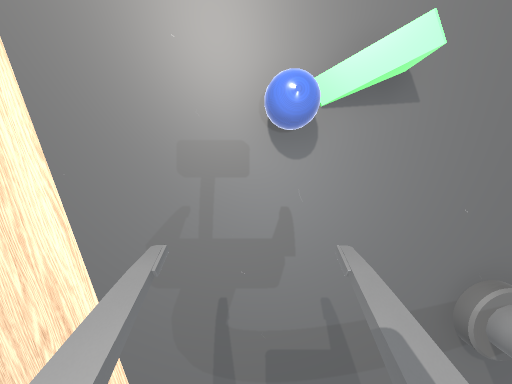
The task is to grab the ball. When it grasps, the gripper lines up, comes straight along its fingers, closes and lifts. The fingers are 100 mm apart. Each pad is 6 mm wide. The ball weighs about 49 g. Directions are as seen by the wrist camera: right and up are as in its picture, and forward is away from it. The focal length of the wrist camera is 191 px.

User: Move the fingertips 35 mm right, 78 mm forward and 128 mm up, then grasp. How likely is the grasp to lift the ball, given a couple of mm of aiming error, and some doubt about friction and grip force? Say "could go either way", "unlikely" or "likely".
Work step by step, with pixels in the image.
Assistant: Open fingertips: (239, 97) and (338, 99)
Their height above the table: 22 mm
Way in: clear.
The fingers overlap it by 34 mm from their tips.
Width at the pads: 53 mm
Once gripped, the pads press on it head-on.
Weight: about 49 g
Center of mass: (291, 100)
The pads can hold that.
Answer: likely
